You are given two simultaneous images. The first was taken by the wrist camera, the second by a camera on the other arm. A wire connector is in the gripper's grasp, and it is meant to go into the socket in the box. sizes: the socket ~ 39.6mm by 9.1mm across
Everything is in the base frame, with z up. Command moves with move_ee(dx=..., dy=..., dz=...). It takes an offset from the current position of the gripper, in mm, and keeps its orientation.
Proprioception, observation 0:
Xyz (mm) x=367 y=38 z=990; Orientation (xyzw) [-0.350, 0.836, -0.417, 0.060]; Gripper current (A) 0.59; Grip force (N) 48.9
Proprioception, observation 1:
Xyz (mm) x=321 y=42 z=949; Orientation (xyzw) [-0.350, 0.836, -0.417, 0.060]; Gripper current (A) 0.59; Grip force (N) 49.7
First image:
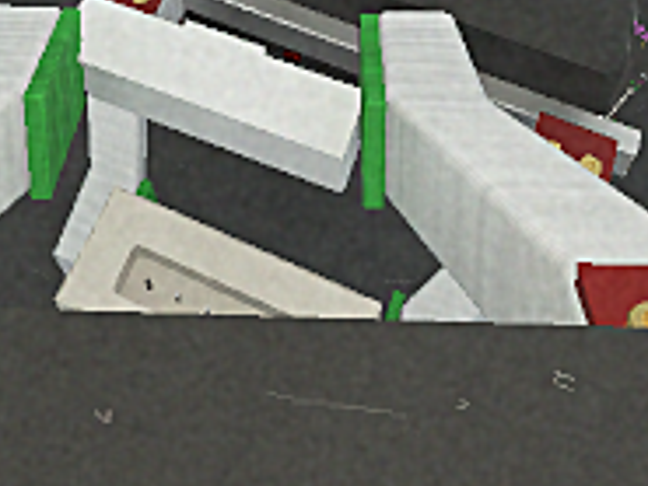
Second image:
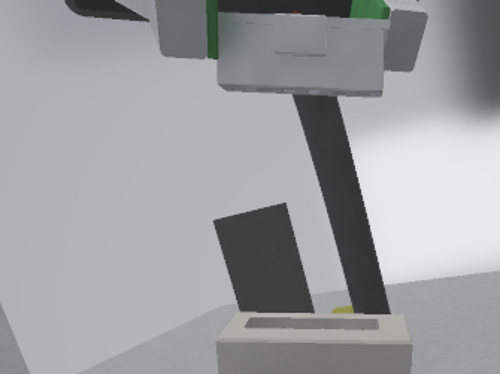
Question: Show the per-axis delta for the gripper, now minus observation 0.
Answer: x=-46 y=4 z=-41
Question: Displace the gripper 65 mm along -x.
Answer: move_ee(dx=-65, dy=0, dz=0)
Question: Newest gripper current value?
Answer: 0.59 A
